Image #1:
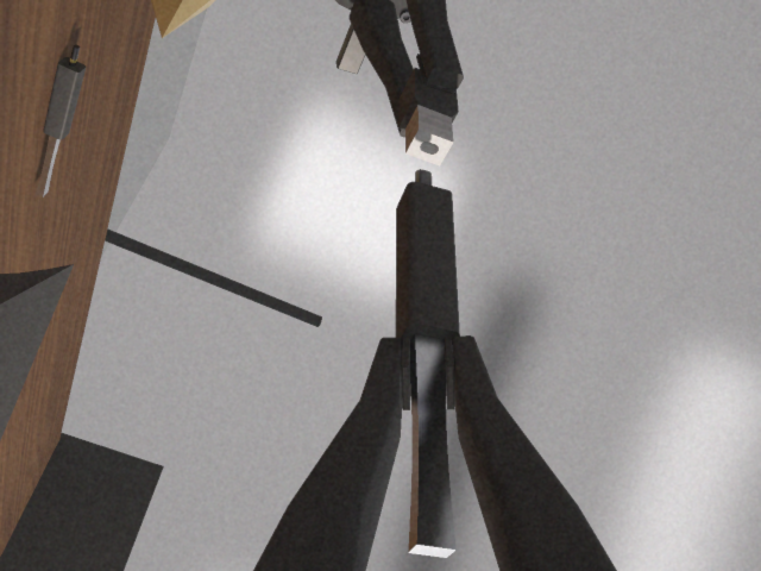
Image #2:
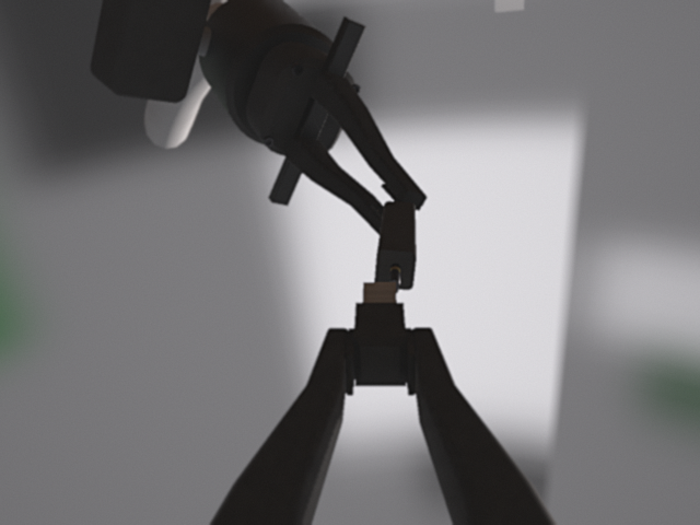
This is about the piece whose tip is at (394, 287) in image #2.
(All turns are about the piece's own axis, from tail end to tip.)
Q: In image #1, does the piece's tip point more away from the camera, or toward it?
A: away
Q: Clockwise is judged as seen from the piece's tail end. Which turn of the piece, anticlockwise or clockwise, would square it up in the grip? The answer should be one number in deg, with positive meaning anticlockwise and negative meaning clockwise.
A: 21
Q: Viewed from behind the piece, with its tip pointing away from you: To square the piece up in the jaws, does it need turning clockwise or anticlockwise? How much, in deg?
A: anticlockwise, 21°
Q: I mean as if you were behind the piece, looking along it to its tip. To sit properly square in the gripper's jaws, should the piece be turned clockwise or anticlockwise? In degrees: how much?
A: anticlockwise, 21°
